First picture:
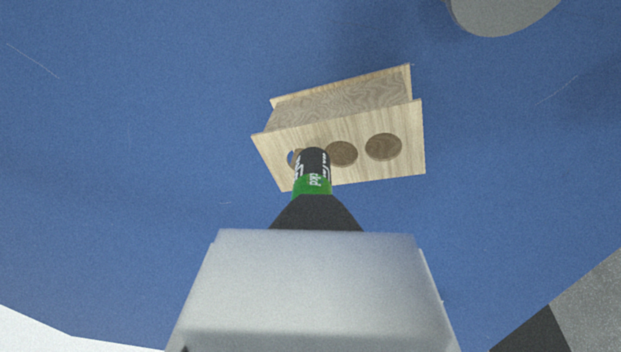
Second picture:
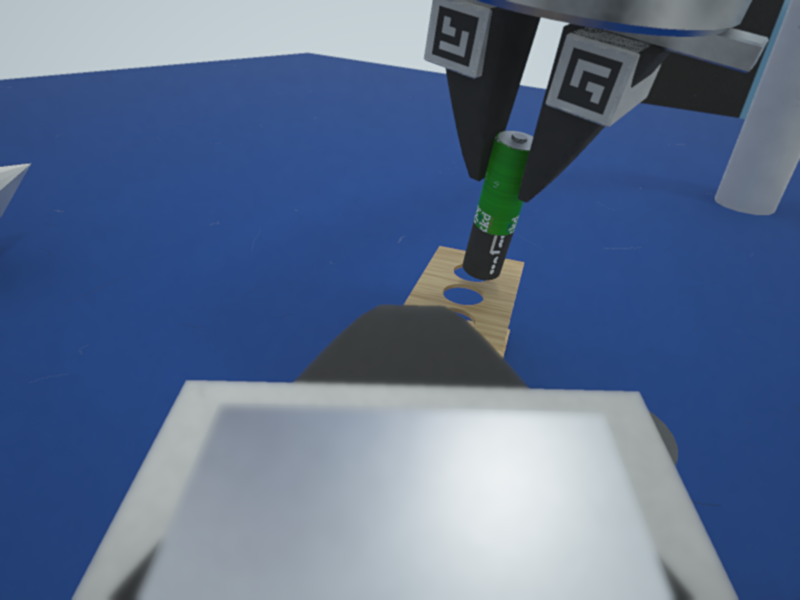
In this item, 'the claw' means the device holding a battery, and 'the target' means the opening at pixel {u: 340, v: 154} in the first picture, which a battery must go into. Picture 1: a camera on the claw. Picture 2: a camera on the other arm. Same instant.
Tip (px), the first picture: (313, 161)
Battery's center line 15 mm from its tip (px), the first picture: (312, 181)
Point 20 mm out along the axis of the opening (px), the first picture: (337, 187)
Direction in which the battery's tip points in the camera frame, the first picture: [0.03, -0.57, 0.82]
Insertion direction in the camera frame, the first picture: [0.14, -0.68, 0.72]
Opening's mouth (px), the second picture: (463, 294)
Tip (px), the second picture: (481, 268)
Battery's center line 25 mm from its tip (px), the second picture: (498, 210)
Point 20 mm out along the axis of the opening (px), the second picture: (471, 243)
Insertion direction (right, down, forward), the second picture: [-0.07, 0.86, 0.51]
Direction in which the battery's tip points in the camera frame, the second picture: [-0.13, 0.74, 0.66]
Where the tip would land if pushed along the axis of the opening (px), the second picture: (478, 282)
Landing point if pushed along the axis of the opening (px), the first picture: (315, 152)
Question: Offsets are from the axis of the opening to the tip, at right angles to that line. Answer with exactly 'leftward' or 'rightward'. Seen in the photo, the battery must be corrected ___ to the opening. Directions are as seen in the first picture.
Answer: rightward
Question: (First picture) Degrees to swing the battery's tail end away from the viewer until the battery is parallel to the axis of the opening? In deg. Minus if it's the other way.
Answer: 9
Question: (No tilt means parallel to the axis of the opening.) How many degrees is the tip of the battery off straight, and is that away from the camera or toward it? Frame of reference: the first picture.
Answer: 9°, away from the camera
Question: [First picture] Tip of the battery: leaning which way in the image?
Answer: Left
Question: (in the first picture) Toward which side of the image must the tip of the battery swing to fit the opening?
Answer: Right
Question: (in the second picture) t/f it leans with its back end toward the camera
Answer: true
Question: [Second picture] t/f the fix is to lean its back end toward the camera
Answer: false
